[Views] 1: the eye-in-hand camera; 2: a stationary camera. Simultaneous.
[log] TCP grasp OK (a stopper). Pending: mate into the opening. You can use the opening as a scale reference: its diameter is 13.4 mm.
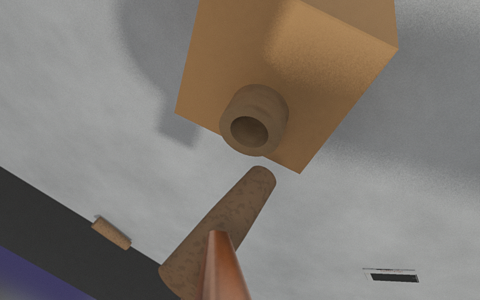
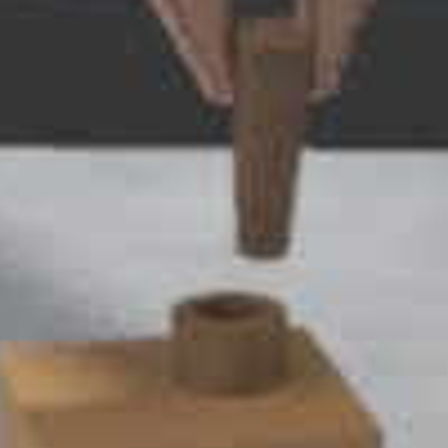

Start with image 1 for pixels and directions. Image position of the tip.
(262, 177)
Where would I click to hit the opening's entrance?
(249, 132)
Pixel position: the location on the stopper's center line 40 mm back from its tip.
(189, 272)
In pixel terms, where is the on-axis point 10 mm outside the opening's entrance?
(239, 152)
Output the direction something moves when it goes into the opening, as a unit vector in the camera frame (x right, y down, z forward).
[0.31, -0.65, 0.70]
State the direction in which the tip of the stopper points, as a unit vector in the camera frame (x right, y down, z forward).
[0.51, -0.53, 0.68]
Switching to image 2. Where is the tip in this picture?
(262, 248)
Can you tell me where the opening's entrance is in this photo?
(228, 310)
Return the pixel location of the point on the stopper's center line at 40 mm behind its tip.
(273, 53)
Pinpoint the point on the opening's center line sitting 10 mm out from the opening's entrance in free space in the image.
(228, 257)
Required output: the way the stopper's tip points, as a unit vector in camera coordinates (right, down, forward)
[-0.05, 0.86, 0.50]
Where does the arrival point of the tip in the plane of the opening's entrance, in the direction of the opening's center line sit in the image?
(262, 288)
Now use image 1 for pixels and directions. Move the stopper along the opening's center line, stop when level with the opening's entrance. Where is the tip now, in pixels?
(268, 162)
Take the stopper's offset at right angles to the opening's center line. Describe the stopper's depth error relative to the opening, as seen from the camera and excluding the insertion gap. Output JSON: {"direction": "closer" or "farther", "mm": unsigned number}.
{"direction": "farther", "mm": 9.5}
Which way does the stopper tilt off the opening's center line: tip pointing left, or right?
right
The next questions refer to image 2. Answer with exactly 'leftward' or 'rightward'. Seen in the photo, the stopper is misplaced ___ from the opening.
rightward
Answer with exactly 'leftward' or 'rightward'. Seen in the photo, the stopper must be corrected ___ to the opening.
leftward
